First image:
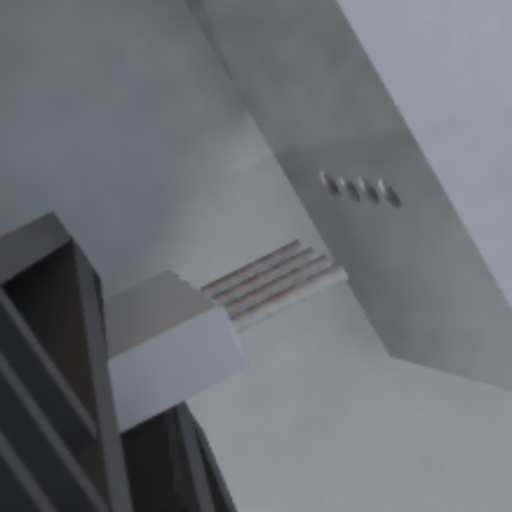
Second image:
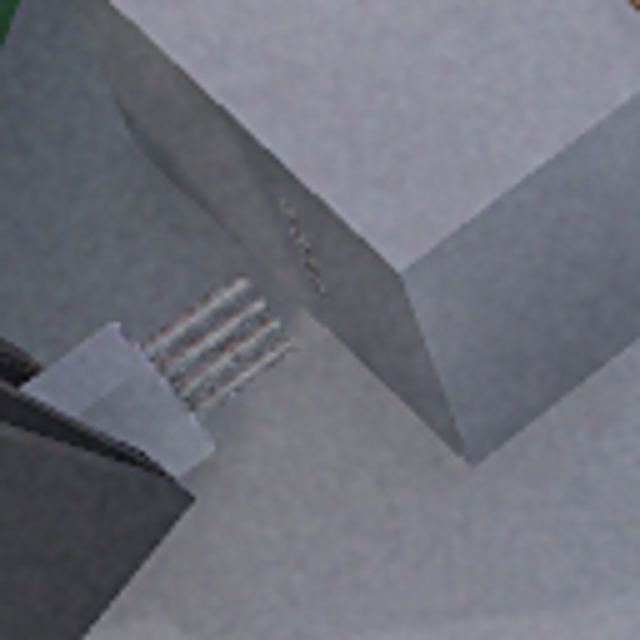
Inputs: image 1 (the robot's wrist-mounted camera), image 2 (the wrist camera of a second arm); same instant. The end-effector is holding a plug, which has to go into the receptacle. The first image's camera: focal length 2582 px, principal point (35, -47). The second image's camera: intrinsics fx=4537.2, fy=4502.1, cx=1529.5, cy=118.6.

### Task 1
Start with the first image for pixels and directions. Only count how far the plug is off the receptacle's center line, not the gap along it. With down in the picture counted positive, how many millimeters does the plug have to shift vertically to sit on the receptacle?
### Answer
-1.9 mm

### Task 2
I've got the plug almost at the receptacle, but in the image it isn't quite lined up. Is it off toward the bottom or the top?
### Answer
bottom

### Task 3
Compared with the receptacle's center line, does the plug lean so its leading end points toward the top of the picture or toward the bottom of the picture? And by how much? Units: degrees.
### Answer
7.7° down

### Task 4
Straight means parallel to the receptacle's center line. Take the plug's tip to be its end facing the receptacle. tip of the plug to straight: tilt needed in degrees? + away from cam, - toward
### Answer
+5.6°

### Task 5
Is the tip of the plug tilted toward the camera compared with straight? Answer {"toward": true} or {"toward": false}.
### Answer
{"toward": true}
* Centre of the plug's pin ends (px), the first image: (321, 258)
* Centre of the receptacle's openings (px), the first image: (358, 189)
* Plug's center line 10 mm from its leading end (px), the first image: (151, 344)
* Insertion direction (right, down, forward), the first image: [0.82, -0.51, 0.26]
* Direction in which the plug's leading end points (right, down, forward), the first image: [0.89, -0.42, 0.15]
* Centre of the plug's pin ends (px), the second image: (269, 311)
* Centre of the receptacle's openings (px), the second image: (304, 251)
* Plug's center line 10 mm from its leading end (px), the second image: (116, 422)
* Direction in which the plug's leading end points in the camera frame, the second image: [0.76, -0.60, 0.26]
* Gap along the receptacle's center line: 3.8 mm
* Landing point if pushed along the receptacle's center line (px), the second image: (324, 269)
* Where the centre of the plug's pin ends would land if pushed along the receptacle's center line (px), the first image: (378, 219)
